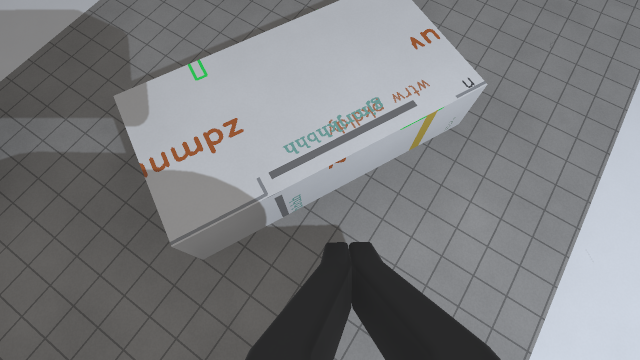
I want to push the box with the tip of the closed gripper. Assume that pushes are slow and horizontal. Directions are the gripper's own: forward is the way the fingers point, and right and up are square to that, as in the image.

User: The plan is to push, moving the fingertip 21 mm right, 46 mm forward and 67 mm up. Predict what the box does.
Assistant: It slides, and turns counterclockwise by about 25° (seen from above).

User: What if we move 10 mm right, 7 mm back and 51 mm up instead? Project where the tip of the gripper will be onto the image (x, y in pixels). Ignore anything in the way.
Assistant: [379, 141]

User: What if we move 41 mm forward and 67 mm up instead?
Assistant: [342, 96]
